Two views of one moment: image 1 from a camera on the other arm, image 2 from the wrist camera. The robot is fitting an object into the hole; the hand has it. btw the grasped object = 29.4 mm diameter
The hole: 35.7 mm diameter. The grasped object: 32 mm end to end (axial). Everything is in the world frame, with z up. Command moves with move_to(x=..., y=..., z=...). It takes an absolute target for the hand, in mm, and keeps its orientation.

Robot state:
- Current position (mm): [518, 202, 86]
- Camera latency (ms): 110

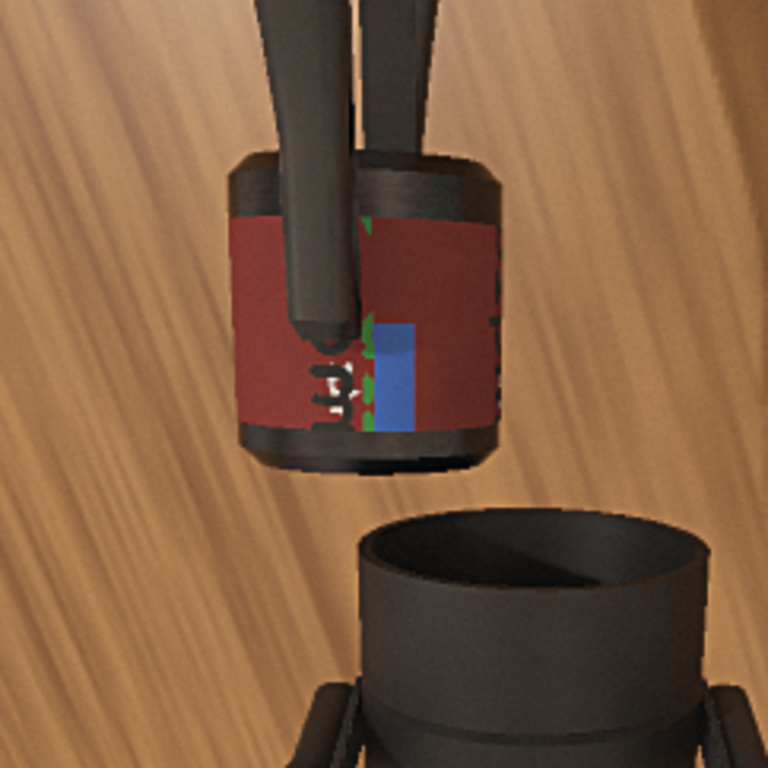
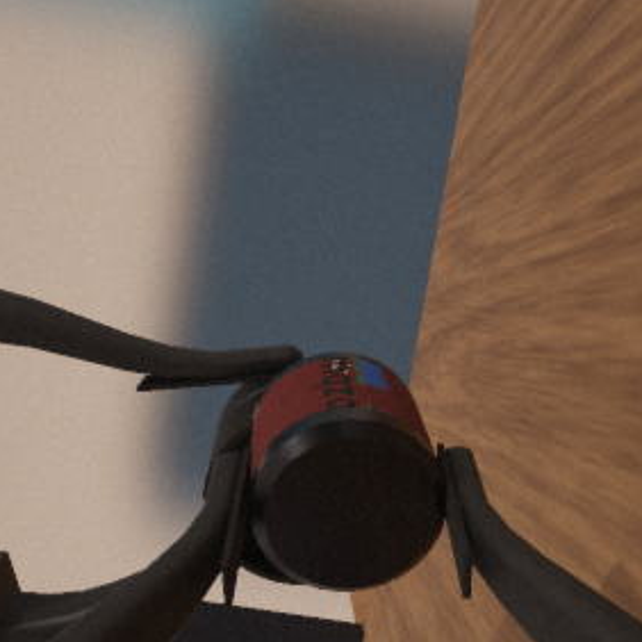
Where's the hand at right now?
[518, 202, 86]
